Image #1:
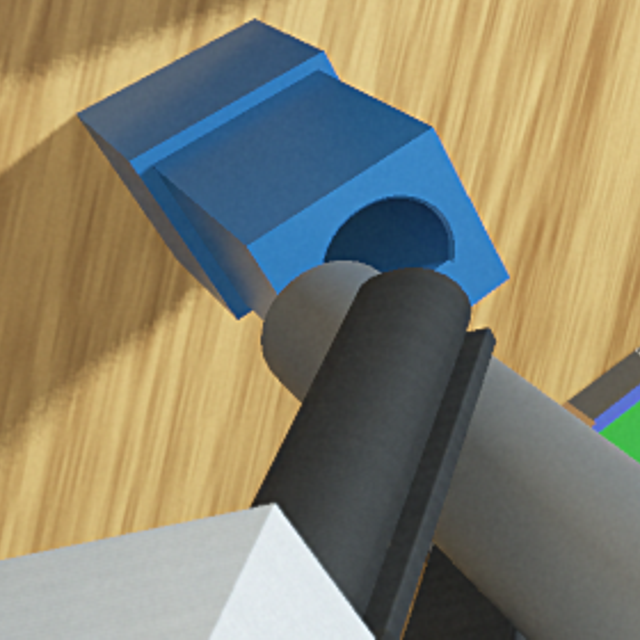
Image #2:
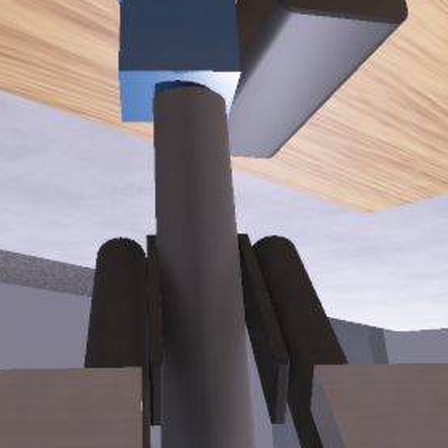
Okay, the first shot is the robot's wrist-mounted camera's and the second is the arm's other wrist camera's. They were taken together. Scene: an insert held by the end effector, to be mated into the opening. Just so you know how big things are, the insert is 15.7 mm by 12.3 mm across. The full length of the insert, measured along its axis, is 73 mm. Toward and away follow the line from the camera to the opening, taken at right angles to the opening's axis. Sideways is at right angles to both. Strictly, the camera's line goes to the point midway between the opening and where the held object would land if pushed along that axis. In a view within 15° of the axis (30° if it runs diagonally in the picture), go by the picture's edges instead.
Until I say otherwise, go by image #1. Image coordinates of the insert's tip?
(330, 325)
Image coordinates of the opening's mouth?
(389, 263)
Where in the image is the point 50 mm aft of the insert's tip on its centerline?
(557, 523)
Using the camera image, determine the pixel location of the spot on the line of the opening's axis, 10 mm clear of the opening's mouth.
(426, 289)
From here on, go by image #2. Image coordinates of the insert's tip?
(186, 103)
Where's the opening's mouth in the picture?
(176, 99)
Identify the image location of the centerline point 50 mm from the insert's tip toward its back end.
(201, 376)
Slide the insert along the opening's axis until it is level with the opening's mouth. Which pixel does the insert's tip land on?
(186, 76)
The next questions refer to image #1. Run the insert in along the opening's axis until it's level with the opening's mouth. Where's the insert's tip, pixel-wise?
(308, 306)
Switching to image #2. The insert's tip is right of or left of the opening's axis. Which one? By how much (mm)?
right, 2.2 mm
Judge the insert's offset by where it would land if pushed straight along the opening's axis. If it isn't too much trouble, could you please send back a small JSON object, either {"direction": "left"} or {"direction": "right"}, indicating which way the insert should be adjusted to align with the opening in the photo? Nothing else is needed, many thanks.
{"direction": "left"}
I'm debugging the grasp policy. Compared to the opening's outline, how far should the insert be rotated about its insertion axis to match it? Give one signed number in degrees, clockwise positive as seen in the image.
29°
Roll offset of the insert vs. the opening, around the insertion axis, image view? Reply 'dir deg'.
ccw 29
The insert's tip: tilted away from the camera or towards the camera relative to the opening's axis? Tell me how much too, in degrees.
0°
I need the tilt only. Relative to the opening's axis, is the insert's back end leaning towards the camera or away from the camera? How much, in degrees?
0°
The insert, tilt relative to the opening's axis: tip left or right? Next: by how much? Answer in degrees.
left, 1°
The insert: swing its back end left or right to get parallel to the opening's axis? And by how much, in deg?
left, 1°
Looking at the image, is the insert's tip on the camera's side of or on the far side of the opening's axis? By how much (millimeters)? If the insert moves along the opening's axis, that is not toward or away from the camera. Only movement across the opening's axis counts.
camera's side, 10.3 mm
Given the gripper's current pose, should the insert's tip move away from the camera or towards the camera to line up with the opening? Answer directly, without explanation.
away
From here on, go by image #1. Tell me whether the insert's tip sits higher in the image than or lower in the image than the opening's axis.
lower
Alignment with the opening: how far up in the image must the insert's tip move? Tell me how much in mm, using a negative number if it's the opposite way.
9.6
